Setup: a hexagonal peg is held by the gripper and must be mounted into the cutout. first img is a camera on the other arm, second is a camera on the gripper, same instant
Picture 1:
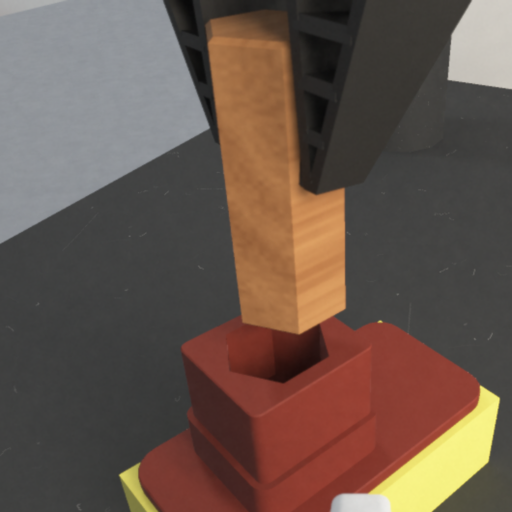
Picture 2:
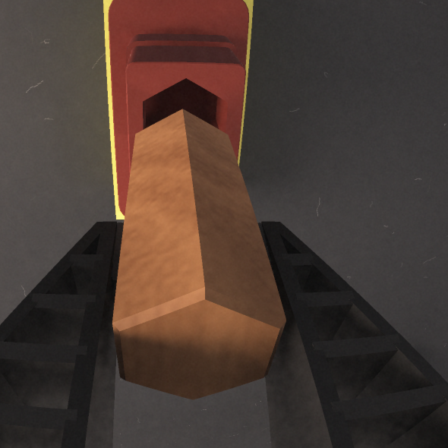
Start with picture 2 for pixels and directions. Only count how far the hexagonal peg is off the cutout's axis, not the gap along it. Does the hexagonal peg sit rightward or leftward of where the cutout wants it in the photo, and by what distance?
Leftward, 2.4 mm
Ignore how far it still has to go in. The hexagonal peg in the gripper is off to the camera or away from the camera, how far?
Away from the camera, 4.7 mm.
